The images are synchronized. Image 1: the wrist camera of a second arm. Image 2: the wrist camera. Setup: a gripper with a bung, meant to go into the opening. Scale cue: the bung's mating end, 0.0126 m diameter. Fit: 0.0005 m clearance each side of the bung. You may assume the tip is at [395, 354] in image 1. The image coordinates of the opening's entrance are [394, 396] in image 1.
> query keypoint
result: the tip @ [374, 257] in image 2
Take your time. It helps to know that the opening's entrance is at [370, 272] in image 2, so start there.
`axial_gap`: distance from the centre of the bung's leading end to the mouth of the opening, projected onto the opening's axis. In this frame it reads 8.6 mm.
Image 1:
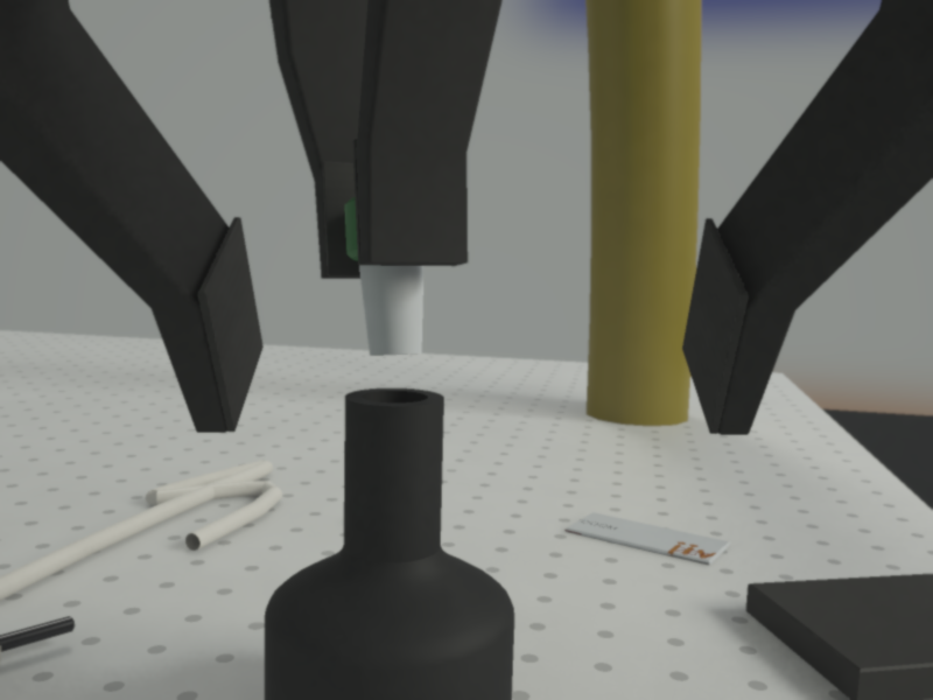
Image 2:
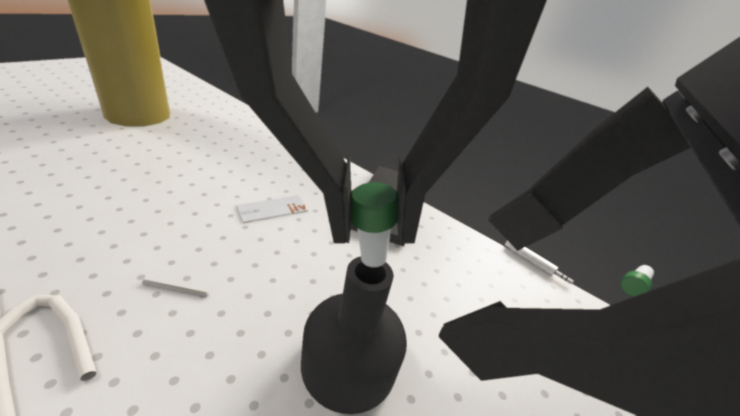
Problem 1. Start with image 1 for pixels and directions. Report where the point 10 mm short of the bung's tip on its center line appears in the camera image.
[393, 305]
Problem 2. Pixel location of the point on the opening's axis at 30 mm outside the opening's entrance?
[397, 247]
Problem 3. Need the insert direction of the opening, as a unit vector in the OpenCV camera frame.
[-0.03, 0.99, 0.13]
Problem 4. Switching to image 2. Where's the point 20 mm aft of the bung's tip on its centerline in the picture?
[374, 218]
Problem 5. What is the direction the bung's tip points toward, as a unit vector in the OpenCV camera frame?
[0.00, 0.81, 0.59]
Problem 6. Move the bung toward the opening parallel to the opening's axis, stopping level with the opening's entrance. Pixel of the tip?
[370, 272]
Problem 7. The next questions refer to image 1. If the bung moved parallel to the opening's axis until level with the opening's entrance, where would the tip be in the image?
[394, 396]
